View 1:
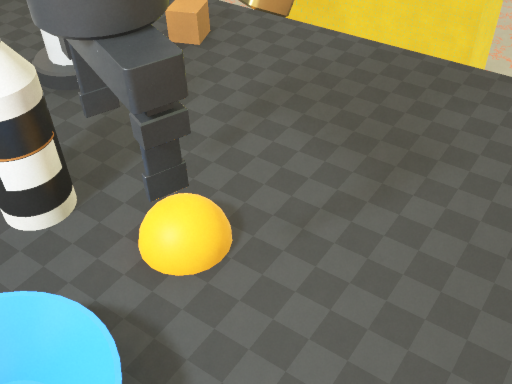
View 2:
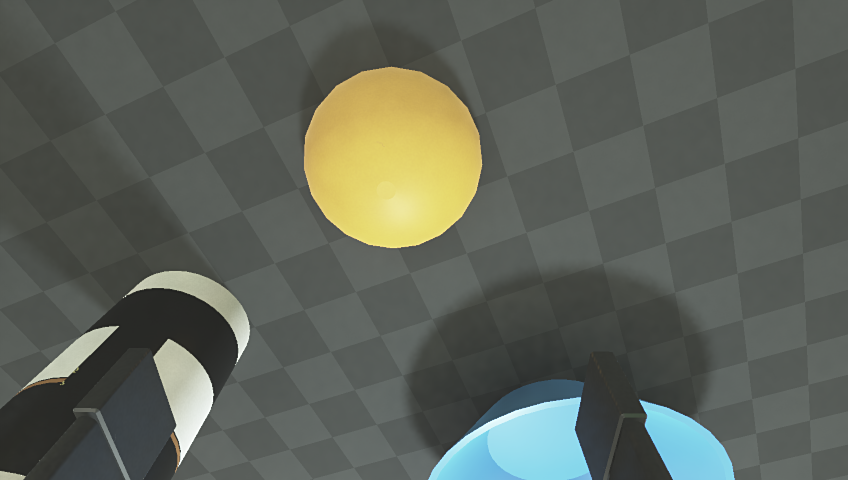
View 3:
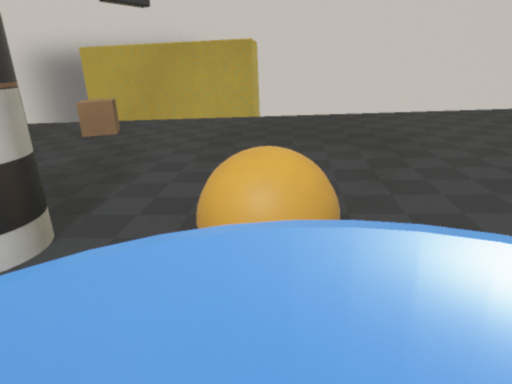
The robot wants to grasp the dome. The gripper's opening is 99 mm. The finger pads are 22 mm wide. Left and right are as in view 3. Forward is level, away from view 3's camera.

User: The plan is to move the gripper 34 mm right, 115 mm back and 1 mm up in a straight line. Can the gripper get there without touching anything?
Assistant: Yes.
